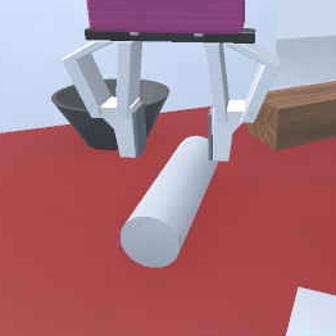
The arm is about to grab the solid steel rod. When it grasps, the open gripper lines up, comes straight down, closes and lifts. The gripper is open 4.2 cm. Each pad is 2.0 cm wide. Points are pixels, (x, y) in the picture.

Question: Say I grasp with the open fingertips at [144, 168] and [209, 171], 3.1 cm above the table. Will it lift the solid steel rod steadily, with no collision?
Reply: No
